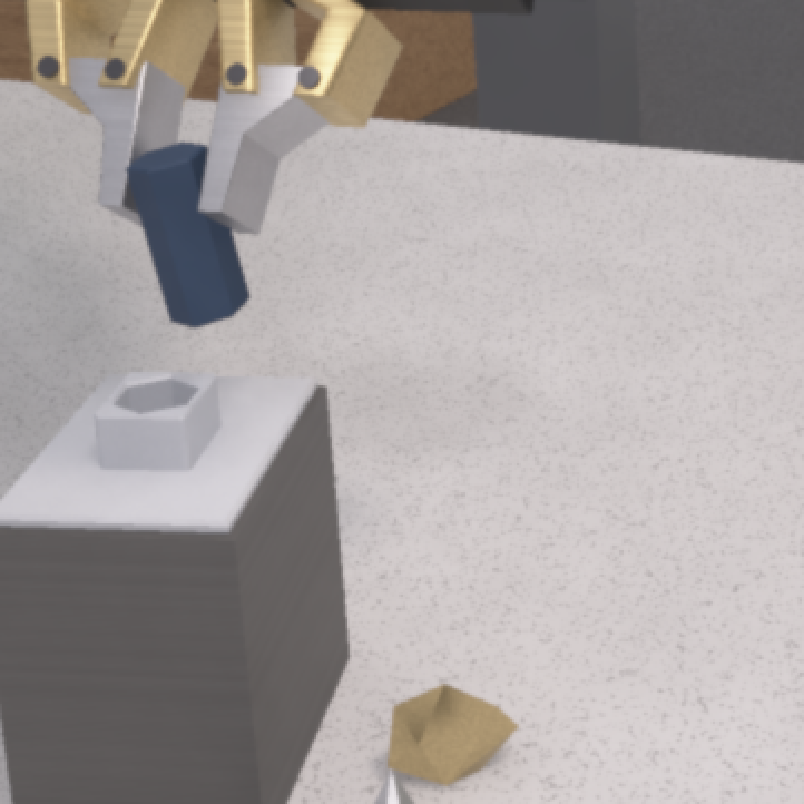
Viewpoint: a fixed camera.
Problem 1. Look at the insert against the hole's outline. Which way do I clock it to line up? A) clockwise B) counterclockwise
B
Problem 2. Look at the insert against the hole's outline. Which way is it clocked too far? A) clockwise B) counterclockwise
A
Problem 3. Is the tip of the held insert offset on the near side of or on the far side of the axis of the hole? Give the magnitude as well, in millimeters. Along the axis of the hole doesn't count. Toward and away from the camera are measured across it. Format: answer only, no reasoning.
Far side, 1.3 mm
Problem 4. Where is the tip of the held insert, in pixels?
(211, 311)
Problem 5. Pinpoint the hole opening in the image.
(156, 393)
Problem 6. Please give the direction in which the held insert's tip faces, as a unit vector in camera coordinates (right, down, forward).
[0.23, 0.94, 0.25]
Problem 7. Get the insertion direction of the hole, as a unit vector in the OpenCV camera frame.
[0.06, 0.97, 0.24]
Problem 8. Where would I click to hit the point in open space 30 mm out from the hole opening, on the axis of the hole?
(140, 253)
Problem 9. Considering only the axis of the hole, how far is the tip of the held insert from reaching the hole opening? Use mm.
15.4 mm
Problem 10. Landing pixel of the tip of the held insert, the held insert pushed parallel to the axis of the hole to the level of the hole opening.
(218, 382)
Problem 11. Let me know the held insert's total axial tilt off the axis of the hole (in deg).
10°
